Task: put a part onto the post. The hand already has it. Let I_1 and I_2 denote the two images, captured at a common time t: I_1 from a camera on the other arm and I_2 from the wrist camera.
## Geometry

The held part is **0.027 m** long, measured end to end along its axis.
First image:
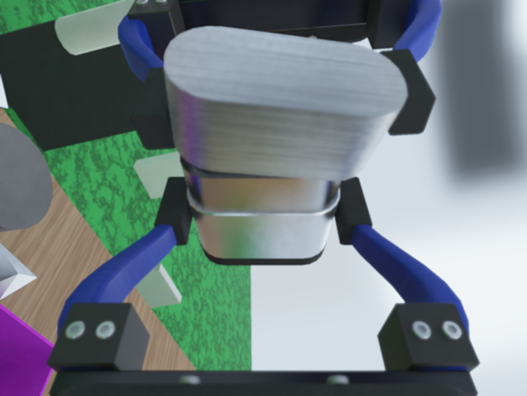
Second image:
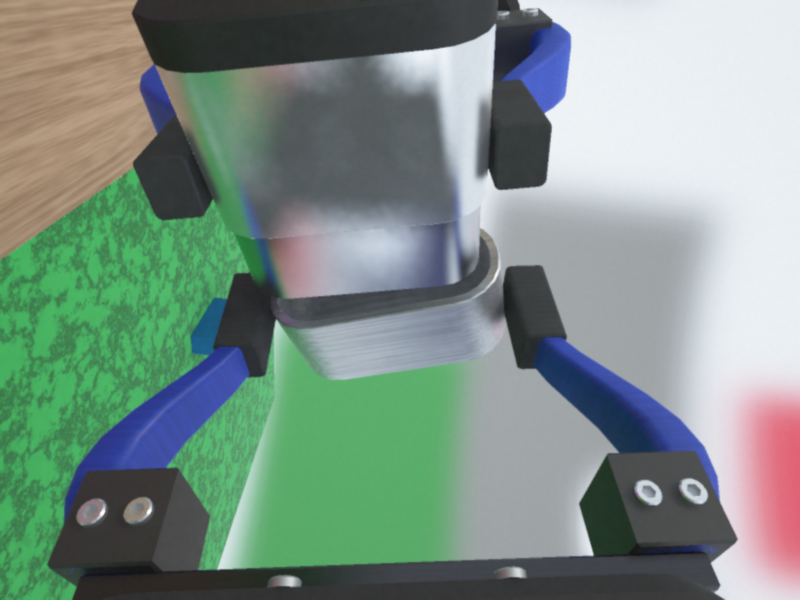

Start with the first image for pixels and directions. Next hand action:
Tilt the part's rear end 7.6° left and 4.0° farther from the camera, pivoting on its leading end. Move the part 3.2 mm left and 1.6 mm farther from the camera. Then push it straight on.
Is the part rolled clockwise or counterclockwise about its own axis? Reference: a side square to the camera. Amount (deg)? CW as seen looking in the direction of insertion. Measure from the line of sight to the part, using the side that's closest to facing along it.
Counterclockwise, 10.3°
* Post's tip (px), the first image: (263, 151)
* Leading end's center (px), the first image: (273, 140)
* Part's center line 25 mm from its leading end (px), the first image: (288, 75)
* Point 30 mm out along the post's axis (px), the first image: (263, 73)
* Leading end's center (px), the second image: (380, 272)
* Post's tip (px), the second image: (365, 258)
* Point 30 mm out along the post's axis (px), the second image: (378, 332)
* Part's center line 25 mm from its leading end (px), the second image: (400, 325)
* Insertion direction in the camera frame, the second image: [-0.08, -0.67, -0.74]
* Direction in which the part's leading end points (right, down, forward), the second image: [-0.21, -0.60, -0.77]
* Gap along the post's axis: 7.0 mm
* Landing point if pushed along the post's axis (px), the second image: (377, 252)
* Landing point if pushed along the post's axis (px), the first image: (272, 155)
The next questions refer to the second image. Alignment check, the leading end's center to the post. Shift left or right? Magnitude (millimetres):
Left, 3.3 mm
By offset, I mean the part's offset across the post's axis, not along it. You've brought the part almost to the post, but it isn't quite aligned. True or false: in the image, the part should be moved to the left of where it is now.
True
